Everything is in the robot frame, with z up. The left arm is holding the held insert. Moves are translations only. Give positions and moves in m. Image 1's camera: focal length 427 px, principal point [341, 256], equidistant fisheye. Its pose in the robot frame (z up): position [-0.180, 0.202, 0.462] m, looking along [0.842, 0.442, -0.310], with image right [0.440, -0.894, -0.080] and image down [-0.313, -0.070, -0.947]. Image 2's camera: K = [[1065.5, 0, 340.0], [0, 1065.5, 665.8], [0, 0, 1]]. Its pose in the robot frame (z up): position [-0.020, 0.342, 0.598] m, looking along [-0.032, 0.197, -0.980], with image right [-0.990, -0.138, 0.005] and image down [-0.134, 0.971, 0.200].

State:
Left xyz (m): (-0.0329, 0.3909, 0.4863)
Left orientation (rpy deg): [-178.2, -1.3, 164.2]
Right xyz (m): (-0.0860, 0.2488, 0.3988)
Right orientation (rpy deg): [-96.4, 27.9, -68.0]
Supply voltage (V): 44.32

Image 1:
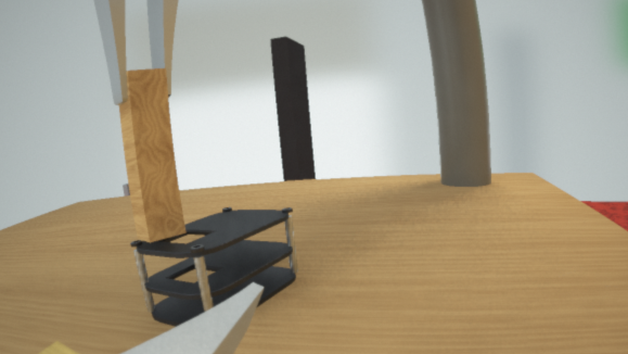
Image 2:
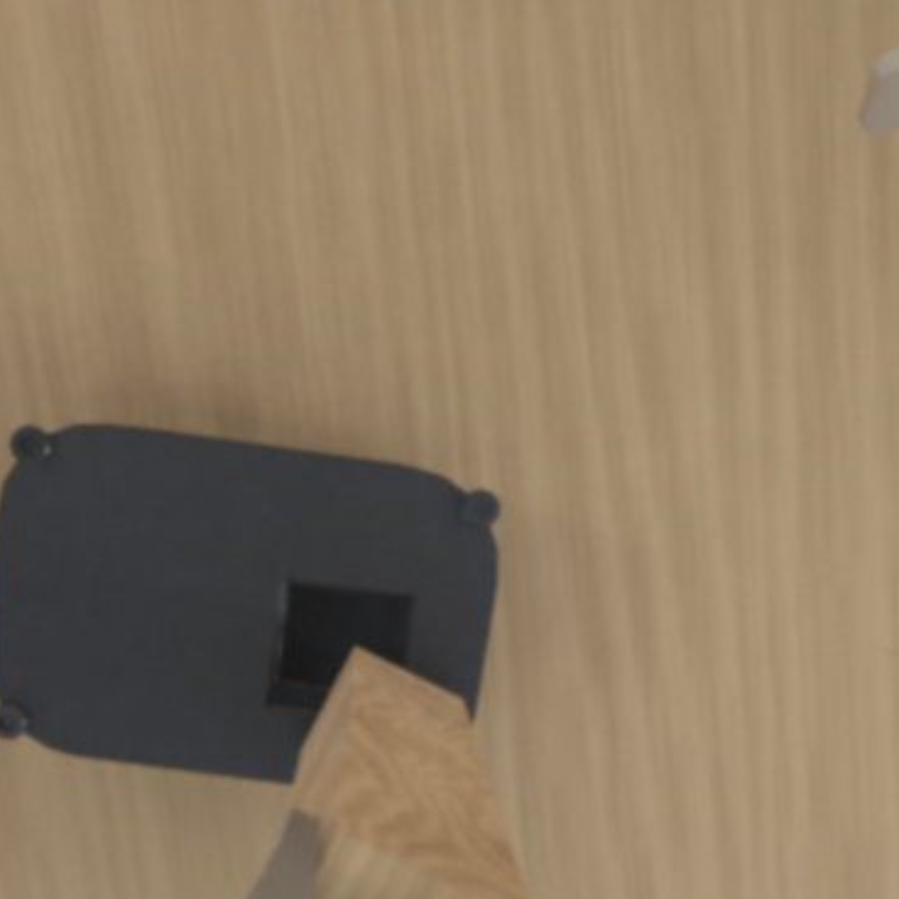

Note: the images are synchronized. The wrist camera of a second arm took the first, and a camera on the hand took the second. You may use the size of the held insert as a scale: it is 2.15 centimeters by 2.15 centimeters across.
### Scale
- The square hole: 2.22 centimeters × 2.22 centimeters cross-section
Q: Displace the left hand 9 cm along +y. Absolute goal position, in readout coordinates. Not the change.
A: (-0.0329, 0.4809, 0.4863)
